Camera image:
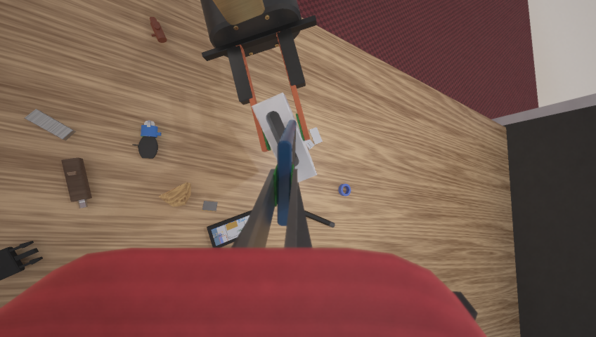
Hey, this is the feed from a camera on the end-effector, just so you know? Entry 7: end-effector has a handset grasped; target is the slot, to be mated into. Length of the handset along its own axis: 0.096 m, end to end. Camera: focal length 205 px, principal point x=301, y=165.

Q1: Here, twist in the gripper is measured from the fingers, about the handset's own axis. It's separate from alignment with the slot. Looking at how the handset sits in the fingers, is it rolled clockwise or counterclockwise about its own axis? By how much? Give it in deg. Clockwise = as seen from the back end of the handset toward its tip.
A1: clockwise, 2°
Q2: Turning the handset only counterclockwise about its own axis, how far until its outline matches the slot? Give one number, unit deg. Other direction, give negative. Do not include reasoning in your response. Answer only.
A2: 25
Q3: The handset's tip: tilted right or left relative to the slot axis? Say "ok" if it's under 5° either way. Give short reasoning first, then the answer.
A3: Tip at x=291, y=147
50 mm back along its center line: x=288, y=162
If it were straight, that would be at x=291, y=159
The difference has a component of 2.7 px left
At about 1.25 px/mm, that's 2.7 / 1.25 = 2.2 mm
Its back end leans asin(2.2 / 50) = 3° that way, so its tip points right
Answer: ok
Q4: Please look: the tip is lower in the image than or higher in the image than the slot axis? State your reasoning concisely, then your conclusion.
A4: Tip at x=291, y=147, slot at x=283, y=140
Gap along the axis ≈ 1.8 mm
Pushed straight in, it lands at x=291, y=146
Its miss has a component of 6.5 px toward the bottom of the picture
Scale that way ≈ 0.95 px/mm
Offset = 6.5 / 0.95 = 6.8 mm
Answer: lower
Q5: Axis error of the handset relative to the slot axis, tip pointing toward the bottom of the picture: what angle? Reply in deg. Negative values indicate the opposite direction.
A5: -3
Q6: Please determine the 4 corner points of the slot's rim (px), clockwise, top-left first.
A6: x=263, y=114, x=276, y=109, x=300, y=164, x=288, y=169
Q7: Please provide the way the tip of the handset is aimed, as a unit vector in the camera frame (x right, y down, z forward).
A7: [0.00, -0.33, 0.94]
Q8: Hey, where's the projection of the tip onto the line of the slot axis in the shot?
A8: x=282, y=140
